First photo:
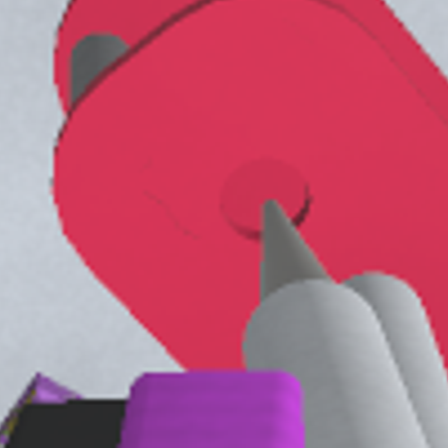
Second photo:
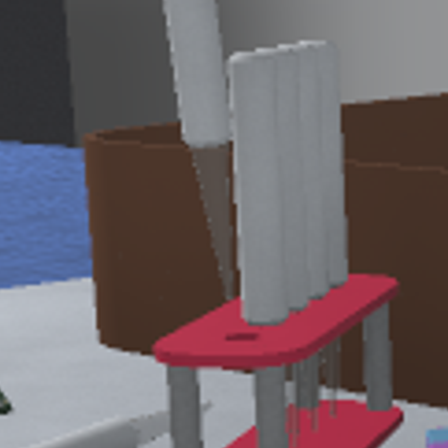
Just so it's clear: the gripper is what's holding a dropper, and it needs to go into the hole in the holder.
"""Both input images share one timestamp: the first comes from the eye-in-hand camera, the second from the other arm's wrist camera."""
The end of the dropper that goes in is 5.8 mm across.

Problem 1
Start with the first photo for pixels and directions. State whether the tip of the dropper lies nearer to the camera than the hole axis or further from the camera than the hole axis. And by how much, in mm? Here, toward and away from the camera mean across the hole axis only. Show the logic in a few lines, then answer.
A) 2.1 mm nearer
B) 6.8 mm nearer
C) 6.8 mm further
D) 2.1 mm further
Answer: The first photo: tip at (270, 207), hole at (265, 200)
The second photo: tip at (229, 298), hole at (242, 337)
Let g be the gap along the axis, d the offset away from the first photo's camera, and s the offset to the right in the first photo
s ≈ 0.2 mm
In the first photo it looks 0.6 mm out along the axis: 0.37 g + 0.93 d = 0.6
In the second photo it looks 6.4 mm out along the axis: 0.98 g + 0.14 d + 0.15 s = 6.4
Solving: g = 6.8 mm, d = -2.1 mm
Answer: A
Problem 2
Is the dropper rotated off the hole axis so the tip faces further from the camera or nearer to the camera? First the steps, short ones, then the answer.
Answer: If it were straight, the dropper would be seen about 22° from end-on
It's seen about 18° from end-on
Its back end leans 22 - 18 = 4° nearer to the camera, so its tip points further from the camera
Answer: Further
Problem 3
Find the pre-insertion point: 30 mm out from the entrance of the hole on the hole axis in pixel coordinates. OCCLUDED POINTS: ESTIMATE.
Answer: (307, 388)
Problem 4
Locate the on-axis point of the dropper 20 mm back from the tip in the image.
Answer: (301, 306)
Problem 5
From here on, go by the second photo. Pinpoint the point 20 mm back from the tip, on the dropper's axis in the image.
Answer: (213, 178)
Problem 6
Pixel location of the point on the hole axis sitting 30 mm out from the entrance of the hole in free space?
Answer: (232, 155)
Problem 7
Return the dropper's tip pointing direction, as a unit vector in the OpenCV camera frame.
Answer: [0.07, 0.95, 0.29]
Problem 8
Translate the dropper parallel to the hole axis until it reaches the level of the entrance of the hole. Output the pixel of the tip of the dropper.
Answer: (232, 339)
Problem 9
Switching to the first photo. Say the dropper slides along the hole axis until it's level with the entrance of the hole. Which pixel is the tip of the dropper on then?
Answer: (262, 172)
